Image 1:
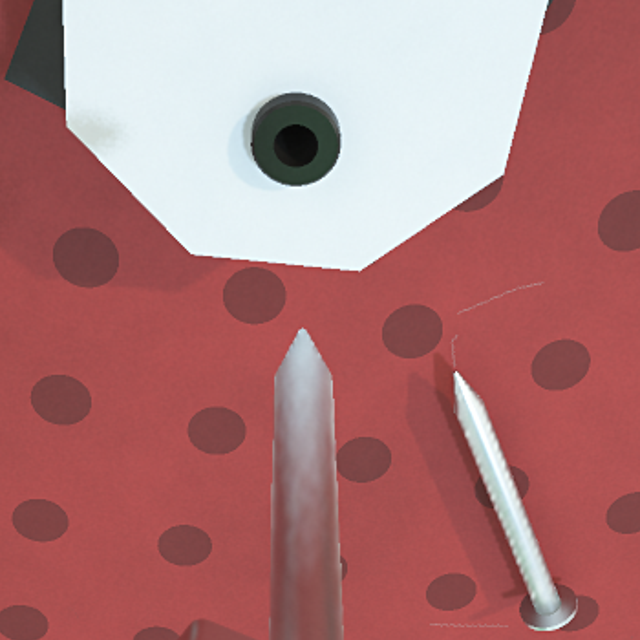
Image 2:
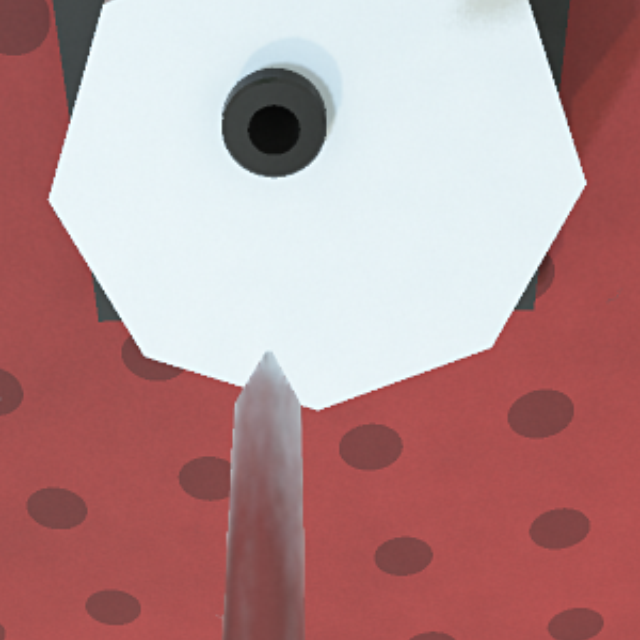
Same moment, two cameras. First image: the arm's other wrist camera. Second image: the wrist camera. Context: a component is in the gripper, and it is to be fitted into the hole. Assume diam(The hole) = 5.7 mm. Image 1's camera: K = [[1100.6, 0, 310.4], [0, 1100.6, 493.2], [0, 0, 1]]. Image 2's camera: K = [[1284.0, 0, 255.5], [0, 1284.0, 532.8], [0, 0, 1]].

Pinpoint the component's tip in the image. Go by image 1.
(302, 331)
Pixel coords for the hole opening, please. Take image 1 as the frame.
(295, 146)
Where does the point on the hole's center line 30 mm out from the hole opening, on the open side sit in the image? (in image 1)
(296, 270)
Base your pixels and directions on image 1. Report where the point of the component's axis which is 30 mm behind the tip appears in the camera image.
(305, 550)
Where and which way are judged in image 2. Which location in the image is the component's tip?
(268, 354)
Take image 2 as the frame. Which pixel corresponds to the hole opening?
(274, 130)
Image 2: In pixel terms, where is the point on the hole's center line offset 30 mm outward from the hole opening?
(271, 270)
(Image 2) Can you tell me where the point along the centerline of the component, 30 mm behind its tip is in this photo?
(264, 604)
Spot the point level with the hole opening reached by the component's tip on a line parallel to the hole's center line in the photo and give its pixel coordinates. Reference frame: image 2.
(272, 137)
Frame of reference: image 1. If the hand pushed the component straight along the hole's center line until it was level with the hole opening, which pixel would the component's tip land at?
(300, 141)
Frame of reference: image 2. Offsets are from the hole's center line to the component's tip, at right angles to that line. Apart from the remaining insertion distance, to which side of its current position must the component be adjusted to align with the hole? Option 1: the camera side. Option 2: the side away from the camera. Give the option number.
1
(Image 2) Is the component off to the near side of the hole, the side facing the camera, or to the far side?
far
